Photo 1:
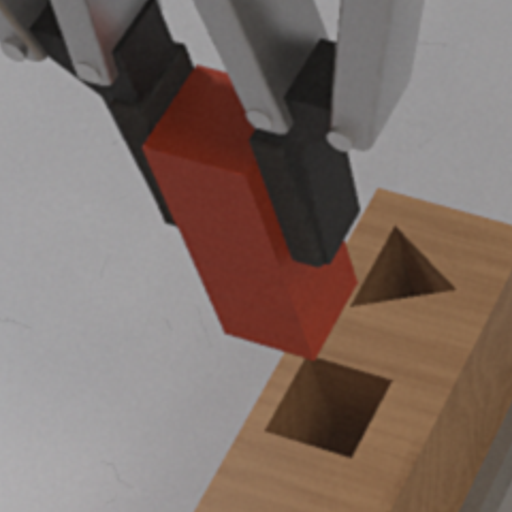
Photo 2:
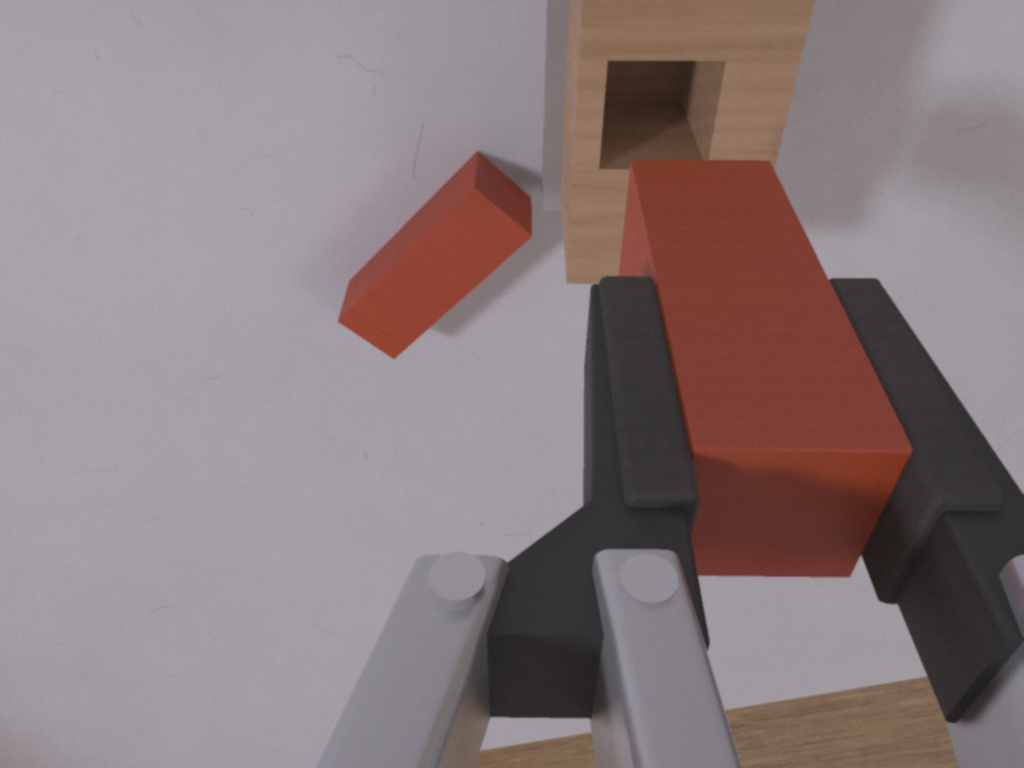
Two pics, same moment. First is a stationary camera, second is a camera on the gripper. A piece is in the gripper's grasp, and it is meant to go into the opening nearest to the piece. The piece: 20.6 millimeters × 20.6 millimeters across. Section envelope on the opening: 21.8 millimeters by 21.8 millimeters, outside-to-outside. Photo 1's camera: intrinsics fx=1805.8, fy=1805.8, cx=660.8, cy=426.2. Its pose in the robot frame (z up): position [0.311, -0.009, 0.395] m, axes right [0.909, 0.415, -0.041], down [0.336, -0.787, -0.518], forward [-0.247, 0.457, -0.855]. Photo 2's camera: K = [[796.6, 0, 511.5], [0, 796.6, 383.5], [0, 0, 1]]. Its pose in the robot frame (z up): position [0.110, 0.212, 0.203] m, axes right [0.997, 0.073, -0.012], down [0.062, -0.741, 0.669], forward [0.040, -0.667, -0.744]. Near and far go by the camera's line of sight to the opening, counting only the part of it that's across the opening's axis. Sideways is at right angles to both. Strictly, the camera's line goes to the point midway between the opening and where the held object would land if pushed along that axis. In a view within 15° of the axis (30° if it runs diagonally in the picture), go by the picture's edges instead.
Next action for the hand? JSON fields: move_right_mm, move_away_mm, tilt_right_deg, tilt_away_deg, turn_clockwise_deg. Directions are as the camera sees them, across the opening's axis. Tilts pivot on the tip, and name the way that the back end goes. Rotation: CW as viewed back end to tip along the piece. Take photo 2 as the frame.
{"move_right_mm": 0.1, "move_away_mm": -0.1, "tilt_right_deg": 0, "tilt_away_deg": 0, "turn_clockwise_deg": 0}
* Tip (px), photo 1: (292, 308)
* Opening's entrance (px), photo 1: (328, 405)
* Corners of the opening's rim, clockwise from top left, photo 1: (307, 354), (393, 380), (351, 458), (263, 431)
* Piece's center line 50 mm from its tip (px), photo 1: (233, 152)
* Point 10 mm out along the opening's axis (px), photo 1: (319, 381)
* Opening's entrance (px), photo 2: (659, 117)
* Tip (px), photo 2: (689, 220)
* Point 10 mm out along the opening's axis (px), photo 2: (666, 140)
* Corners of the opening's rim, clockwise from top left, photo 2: (607, 60), (726, 60), (706, 170), (598, 169)
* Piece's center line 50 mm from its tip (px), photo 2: (758, 451)
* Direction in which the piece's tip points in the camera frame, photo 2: [0.01, -0.67, 0.74]
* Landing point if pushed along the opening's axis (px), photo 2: (659, 118)
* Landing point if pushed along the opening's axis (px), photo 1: (328, 406)

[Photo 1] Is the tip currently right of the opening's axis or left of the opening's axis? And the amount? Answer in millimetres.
Left, 0.1 mm

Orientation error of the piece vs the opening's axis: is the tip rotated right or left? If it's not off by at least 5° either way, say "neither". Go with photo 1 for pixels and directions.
neither
